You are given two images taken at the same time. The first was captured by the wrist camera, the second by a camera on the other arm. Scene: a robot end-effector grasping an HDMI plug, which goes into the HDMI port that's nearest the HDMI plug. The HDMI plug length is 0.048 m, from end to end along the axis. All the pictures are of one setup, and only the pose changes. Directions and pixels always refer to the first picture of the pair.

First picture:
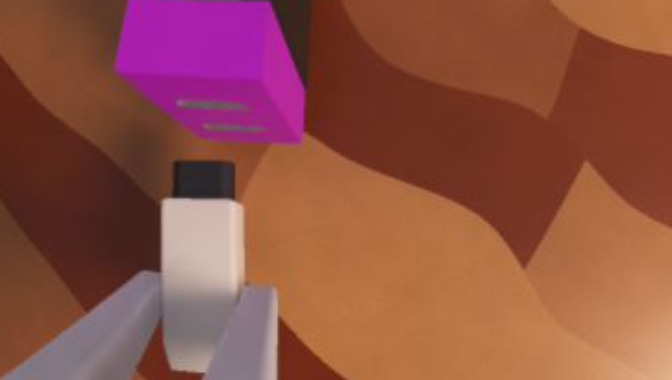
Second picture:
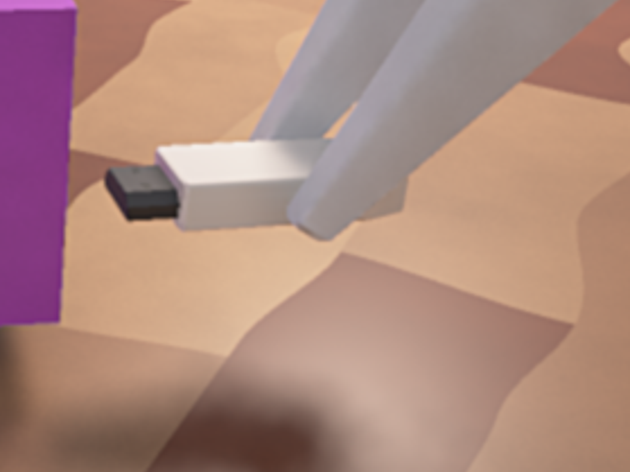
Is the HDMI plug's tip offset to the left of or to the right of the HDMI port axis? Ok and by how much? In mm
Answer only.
Left, 6 mm
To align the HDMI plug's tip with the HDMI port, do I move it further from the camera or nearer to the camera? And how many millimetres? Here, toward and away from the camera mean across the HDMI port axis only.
Further, 2 mm
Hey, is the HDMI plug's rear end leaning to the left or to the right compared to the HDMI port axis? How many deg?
Right, 4°
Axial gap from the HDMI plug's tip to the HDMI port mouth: 9 mm

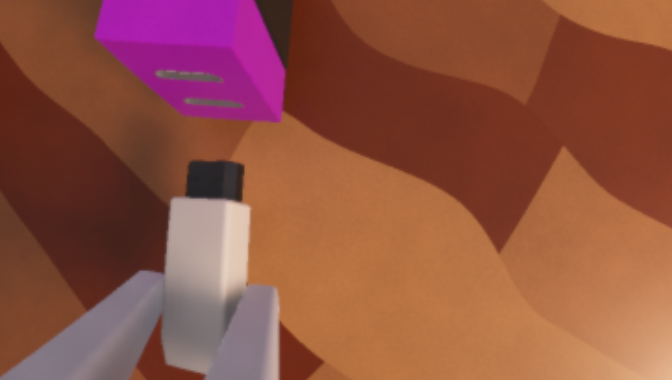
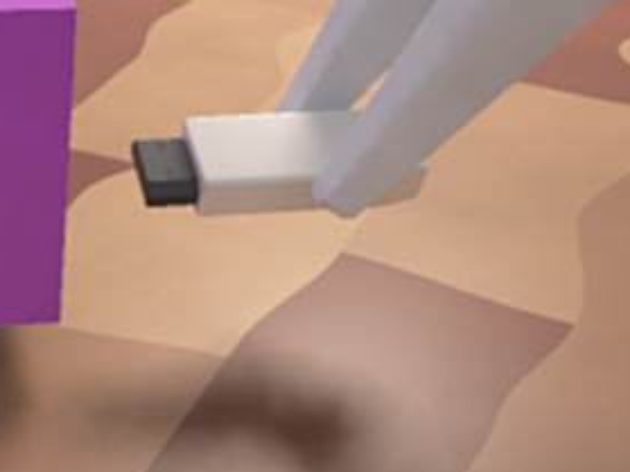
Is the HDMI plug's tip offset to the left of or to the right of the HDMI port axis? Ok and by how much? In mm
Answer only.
Right, 2 mm
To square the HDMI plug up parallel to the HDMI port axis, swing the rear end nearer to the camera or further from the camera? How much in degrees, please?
Further, 1°
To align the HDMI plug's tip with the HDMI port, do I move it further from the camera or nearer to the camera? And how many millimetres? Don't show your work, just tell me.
Further, 5 mm
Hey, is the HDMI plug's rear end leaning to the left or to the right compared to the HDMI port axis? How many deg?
0°
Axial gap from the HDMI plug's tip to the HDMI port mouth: 15 mm

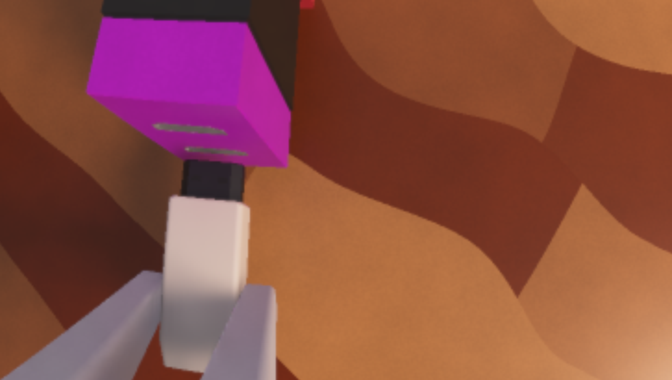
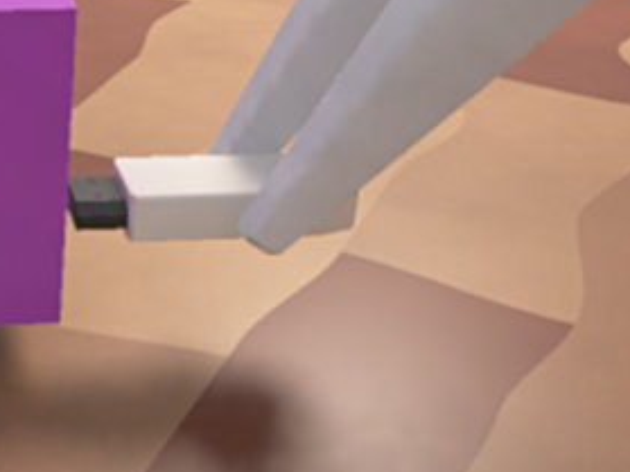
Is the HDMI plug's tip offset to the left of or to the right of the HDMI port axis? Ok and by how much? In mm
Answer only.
0 mm
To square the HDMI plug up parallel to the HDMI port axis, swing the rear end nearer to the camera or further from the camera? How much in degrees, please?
0°
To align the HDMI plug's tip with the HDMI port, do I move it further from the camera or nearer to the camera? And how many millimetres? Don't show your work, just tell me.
0 mm
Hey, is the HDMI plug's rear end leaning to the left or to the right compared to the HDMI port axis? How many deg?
0°
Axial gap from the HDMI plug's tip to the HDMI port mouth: 3 mm

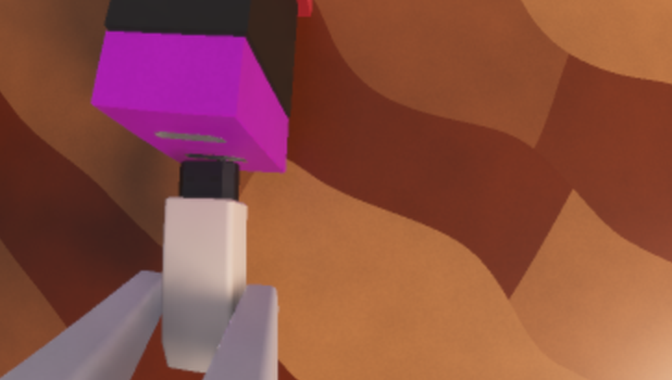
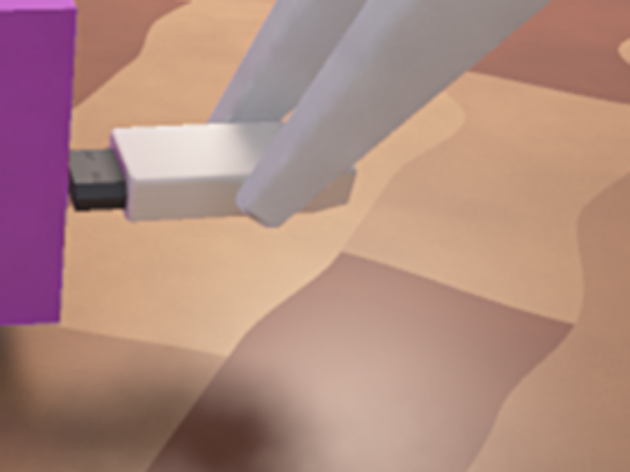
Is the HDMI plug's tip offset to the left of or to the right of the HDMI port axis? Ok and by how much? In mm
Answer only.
Left, 1 mm
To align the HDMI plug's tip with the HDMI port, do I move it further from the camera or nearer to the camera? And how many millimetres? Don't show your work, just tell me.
Further, 4 mm
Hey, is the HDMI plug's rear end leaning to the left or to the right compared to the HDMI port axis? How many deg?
Right, 2°
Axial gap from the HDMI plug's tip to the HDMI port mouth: 2 mm

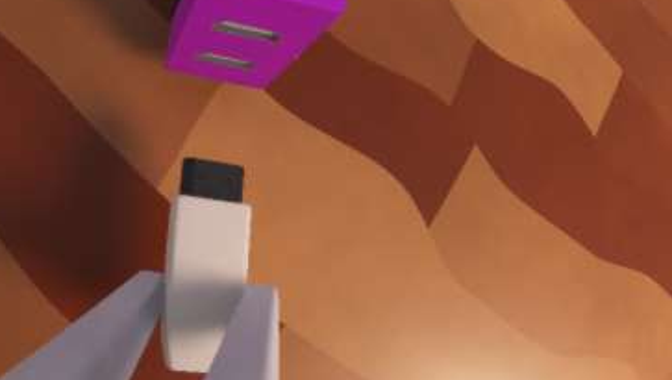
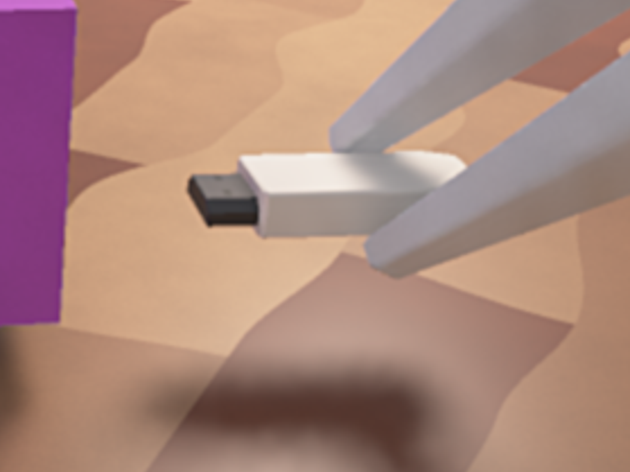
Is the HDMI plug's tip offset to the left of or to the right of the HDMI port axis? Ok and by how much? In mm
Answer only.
0 mm
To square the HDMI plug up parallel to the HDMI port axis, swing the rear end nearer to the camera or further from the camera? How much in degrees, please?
0°
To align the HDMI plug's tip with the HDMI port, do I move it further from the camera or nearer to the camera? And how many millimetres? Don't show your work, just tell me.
0 mm
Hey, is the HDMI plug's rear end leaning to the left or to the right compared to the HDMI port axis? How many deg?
0°
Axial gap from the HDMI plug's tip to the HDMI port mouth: 25 mm
